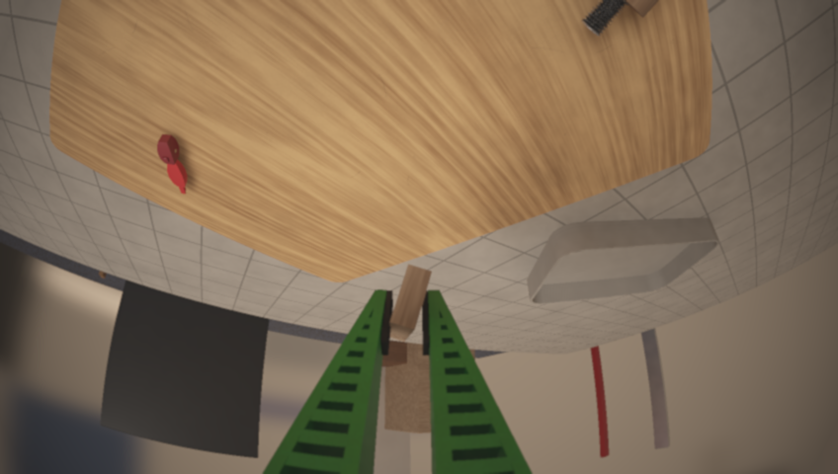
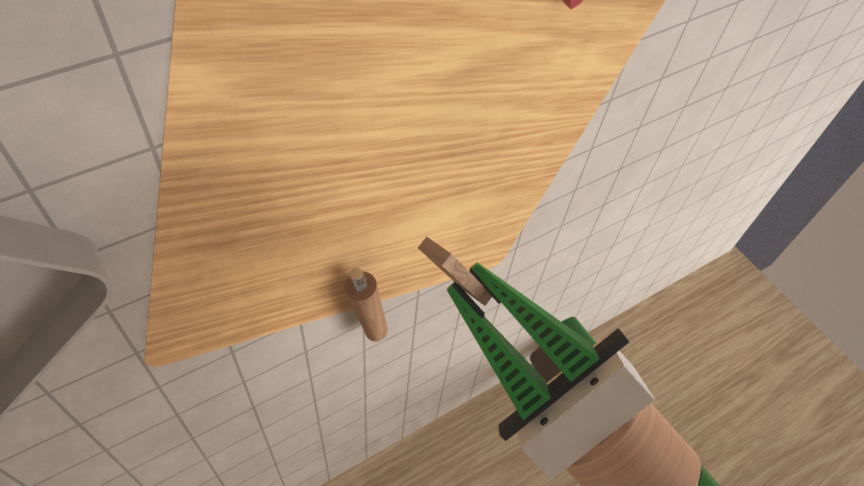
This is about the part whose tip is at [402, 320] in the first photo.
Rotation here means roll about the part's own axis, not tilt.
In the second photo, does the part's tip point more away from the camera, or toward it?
toward
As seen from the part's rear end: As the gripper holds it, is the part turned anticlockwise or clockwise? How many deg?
16° clockwise
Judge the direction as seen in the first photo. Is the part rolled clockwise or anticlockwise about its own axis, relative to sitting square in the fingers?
clockwise
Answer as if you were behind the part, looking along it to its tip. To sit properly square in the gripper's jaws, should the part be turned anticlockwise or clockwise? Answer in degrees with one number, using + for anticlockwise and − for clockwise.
16
